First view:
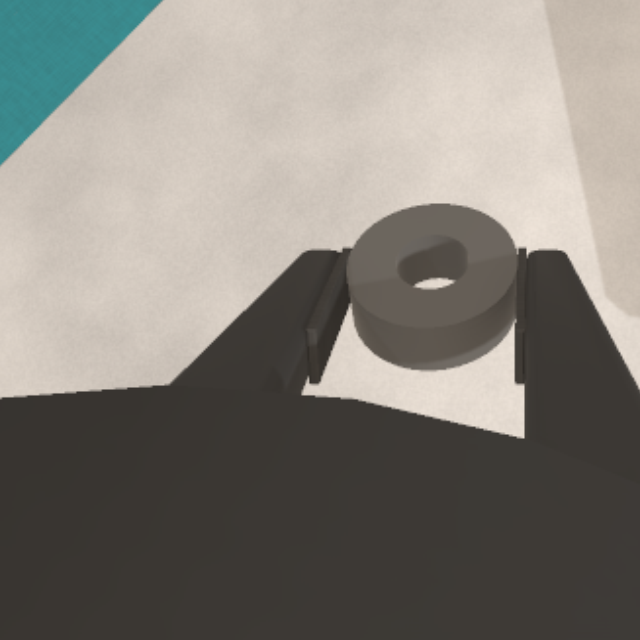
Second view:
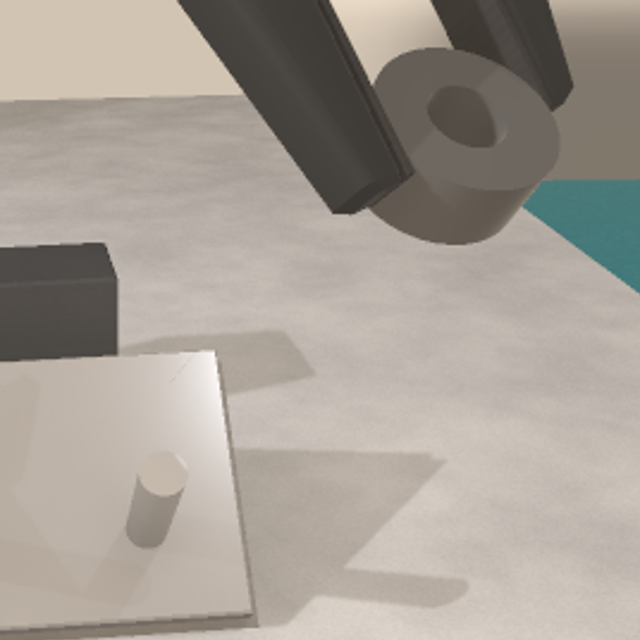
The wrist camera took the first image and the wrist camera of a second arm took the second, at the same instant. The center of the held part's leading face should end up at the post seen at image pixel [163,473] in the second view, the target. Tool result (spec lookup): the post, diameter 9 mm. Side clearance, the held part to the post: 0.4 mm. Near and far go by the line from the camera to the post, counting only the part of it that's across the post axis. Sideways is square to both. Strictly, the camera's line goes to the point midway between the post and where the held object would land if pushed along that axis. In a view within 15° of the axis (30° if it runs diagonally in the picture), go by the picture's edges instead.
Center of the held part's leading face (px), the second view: [428, 175]

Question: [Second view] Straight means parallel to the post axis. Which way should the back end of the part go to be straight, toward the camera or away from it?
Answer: Toward the camera, by 7°.

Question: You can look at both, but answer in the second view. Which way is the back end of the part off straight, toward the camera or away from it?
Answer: Away from the camera, by 7°.
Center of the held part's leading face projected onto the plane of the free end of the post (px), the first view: [405, 531]

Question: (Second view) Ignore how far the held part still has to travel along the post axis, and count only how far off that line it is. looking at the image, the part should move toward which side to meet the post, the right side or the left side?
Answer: the left side
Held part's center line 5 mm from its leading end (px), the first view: [434, 278]
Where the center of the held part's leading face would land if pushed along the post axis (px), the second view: [301, 399]
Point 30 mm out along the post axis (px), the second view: [188, 389]
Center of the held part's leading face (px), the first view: [436, 304]
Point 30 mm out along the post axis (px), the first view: [617, 452]
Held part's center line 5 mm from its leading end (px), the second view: [451, 141]

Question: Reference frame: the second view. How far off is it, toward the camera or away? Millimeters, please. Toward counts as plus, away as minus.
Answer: -24.8 mm
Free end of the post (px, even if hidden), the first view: [582, 559]

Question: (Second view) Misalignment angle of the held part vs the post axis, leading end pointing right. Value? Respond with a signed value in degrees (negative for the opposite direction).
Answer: -4

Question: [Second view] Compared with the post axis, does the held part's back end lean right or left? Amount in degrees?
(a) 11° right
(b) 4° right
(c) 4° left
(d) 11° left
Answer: b
